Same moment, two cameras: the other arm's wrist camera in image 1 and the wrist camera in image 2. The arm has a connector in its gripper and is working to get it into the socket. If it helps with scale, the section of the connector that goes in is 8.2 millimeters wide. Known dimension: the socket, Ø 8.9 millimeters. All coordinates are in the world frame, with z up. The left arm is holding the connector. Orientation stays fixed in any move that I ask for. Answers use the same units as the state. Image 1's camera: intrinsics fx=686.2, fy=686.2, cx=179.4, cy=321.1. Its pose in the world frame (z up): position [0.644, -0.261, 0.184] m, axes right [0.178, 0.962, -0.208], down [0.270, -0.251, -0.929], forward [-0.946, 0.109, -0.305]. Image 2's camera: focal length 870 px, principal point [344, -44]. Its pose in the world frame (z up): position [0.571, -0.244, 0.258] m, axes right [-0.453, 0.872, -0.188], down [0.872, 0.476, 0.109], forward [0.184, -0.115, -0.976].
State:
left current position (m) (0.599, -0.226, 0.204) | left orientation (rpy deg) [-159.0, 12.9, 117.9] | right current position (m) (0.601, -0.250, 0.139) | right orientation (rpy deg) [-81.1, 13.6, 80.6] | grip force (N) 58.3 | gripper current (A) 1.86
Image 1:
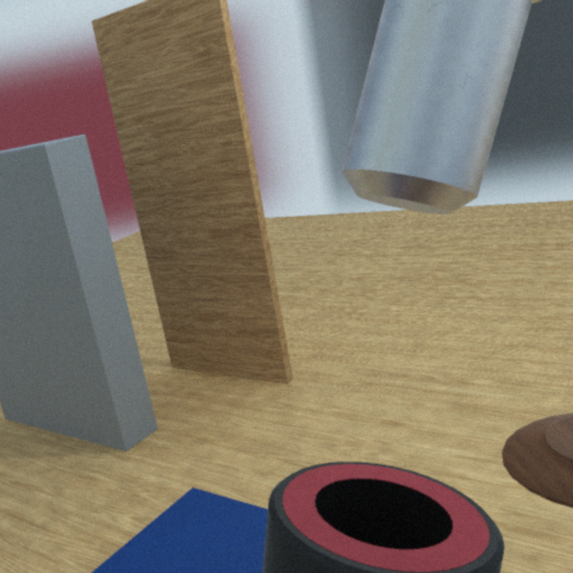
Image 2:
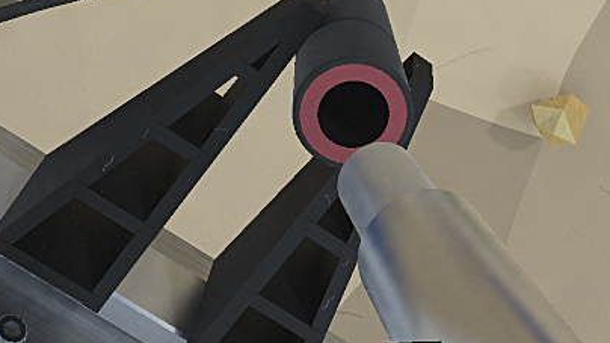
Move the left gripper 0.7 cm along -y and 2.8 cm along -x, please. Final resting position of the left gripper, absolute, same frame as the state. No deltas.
(0.571, -0.233, 0.204)
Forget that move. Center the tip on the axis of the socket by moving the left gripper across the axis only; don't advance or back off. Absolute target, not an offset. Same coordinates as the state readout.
(0.601, -0.226, 0.204)
